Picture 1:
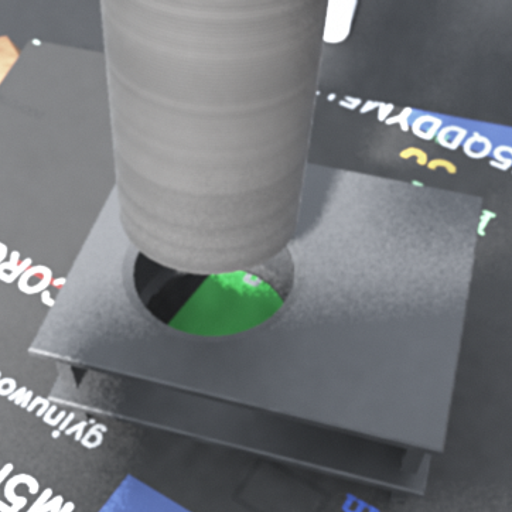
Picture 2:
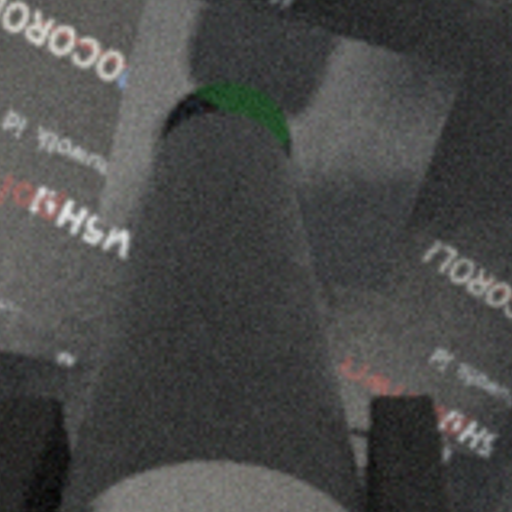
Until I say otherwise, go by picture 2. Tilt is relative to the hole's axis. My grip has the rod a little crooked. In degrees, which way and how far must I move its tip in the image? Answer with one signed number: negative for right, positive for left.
-2.2°
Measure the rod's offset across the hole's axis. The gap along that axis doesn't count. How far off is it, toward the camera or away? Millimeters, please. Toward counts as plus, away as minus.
-2.1 mm
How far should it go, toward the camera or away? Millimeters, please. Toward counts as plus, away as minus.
+2.1 mm
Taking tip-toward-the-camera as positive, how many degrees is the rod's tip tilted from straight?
-4.2 degrees
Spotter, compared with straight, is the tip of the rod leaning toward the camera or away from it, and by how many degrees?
Away from the camera, 4.2°
